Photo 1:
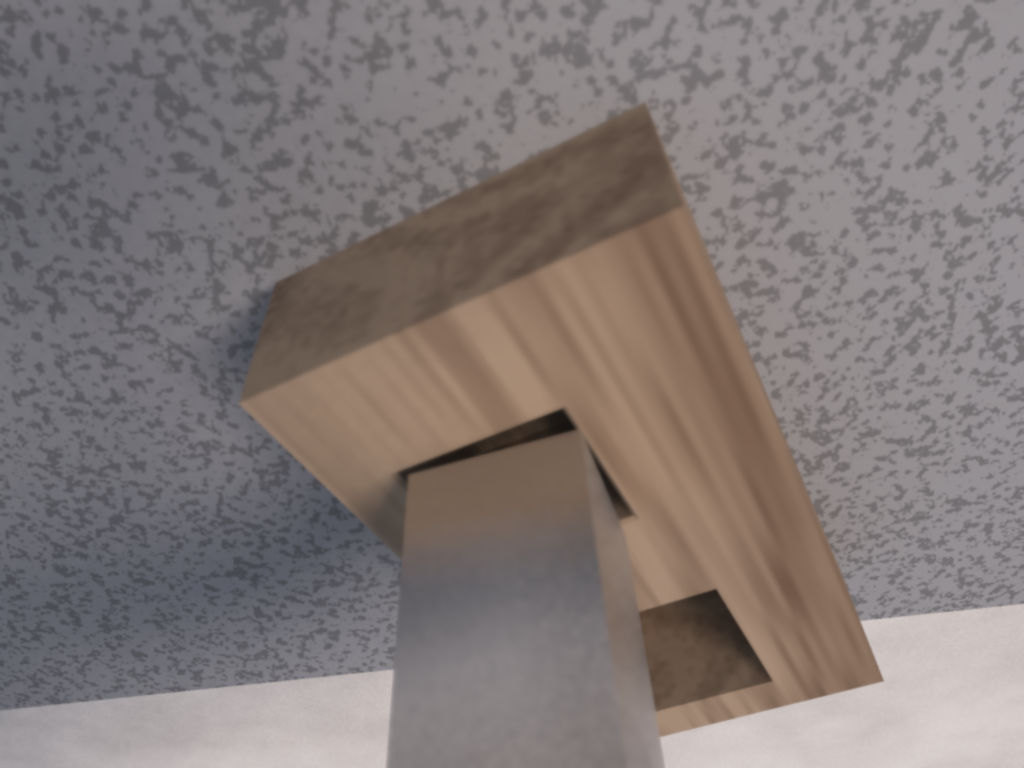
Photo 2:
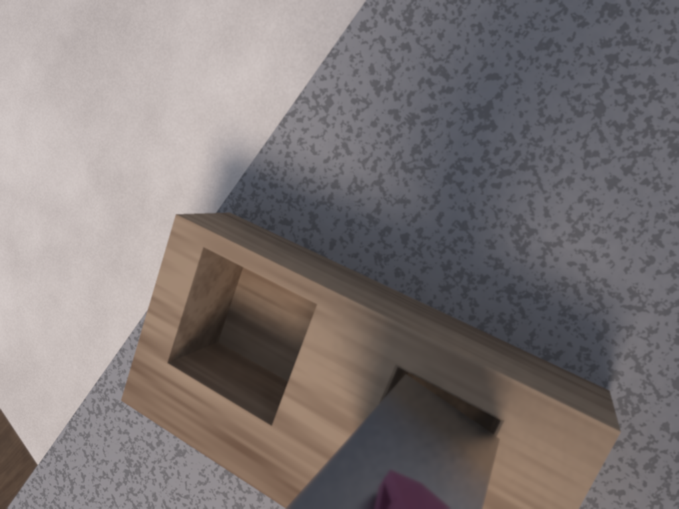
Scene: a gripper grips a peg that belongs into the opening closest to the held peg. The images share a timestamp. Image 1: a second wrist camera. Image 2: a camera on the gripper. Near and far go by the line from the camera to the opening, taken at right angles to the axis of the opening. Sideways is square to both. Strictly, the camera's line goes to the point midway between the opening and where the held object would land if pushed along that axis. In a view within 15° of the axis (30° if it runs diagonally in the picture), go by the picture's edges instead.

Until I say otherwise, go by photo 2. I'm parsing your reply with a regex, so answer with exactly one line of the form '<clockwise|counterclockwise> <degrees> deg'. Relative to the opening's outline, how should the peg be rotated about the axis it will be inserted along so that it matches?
counterclockwise 7.8 deg
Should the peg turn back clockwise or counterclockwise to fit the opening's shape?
counterclockwise
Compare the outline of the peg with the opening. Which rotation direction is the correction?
Counterclockwise
